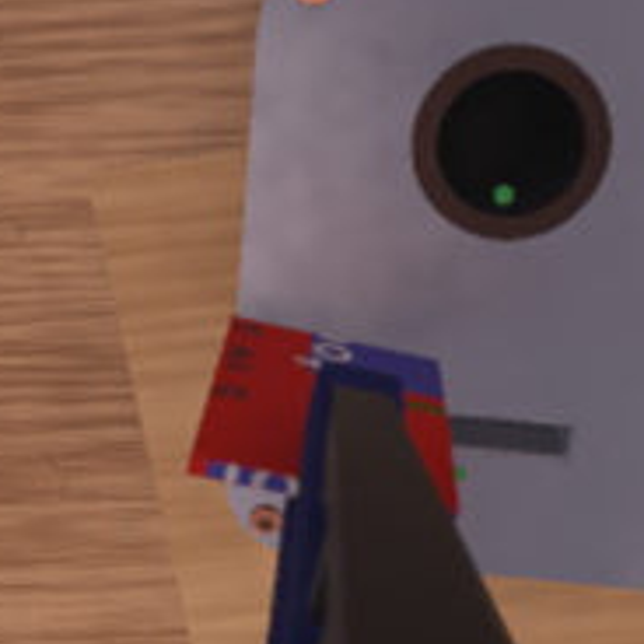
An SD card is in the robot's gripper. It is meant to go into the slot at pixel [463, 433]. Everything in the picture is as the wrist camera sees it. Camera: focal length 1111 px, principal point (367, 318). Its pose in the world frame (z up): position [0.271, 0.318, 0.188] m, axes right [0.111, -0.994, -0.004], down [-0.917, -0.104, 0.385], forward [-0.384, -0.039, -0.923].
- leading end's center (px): (334, 345)
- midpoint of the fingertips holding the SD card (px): (341, 447)
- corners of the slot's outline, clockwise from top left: (359, 407), (572, 429), (566, 459), (355, 438)
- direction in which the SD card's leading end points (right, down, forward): [0.00, -0.38, 0.93]
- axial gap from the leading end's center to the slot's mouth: 5.0 mm
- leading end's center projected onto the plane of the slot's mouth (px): (335, 327)
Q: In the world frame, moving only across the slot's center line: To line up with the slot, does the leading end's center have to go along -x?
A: yes
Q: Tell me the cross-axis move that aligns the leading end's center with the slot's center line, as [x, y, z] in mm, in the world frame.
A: [-12.3, -17.0, 0.0]
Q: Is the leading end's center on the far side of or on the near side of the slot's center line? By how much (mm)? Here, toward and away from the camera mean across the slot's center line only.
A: near side, 15.0 mm
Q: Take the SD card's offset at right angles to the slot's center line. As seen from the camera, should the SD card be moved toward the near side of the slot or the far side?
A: far
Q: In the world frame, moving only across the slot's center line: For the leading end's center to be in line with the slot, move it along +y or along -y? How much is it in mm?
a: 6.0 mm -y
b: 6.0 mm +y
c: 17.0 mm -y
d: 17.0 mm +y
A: c
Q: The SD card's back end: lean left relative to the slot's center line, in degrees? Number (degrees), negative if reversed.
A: 0
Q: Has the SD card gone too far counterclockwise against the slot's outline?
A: No
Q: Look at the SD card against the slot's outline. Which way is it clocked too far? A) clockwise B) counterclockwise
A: A
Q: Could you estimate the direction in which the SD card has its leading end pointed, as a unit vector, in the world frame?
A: [-0.01, 0.00, -1.00]
